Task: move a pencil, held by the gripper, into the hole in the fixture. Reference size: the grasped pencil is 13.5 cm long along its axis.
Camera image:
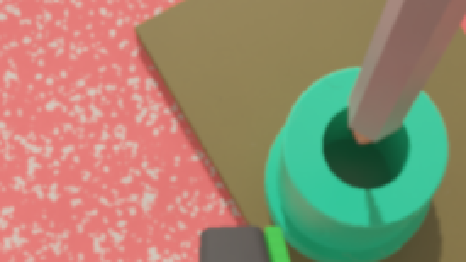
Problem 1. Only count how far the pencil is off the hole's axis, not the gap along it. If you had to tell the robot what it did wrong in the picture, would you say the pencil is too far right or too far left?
I'd say it's too far left.
